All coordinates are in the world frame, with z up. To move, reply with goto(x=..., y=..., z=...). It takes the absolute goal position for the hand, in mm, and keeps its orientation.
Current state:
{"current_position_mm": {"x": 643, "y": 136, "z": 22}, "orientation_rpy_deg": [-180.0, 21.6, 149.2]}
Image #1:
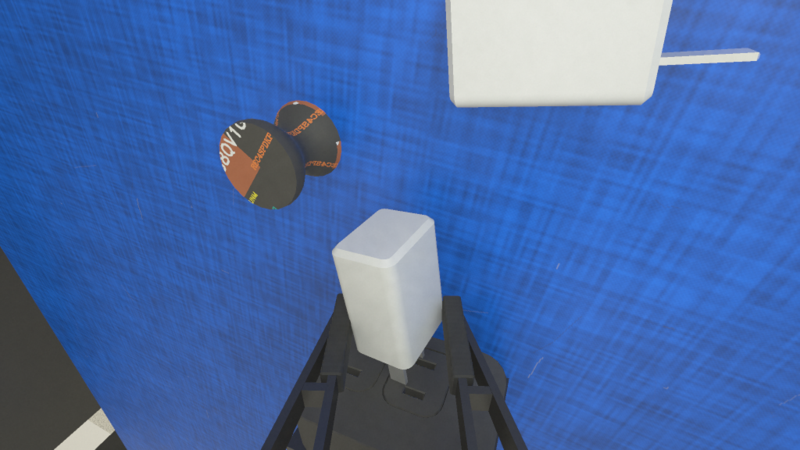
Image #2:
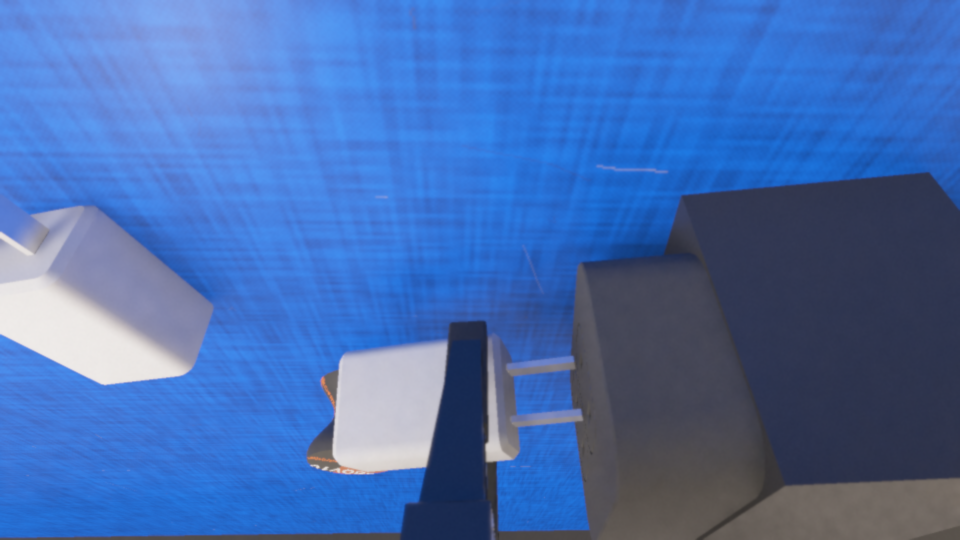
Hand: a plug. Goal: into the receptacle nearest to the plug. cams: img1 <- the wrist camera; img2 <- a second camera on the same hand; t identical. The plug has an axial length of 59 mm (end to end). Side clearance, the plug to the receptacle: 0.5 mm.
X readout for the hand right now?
643
